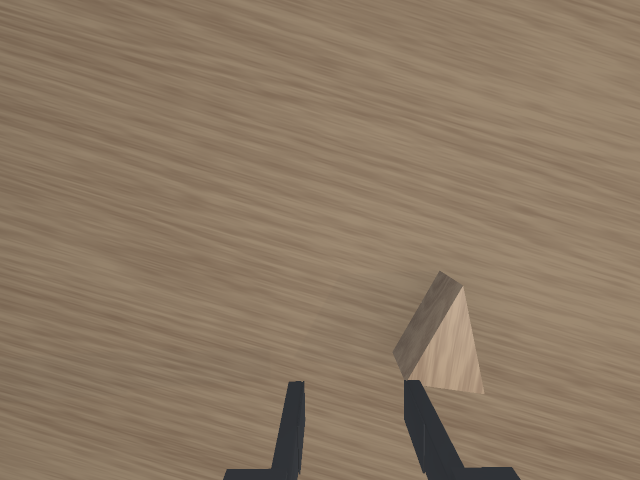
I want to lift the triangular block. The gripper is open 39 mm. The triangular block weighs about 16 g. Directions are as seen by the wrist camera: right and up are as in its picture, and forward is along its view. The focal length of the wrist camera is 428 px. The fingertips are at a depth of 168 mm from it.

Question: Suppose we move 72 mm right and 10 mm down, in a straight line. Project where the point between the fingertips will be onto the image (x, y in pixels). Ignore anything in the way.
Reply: (537, 426)

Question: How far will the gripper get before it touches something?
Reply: All the way

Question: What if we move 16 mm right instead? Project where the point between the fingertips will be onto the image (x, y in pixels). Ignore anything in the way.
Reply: (395, 400)
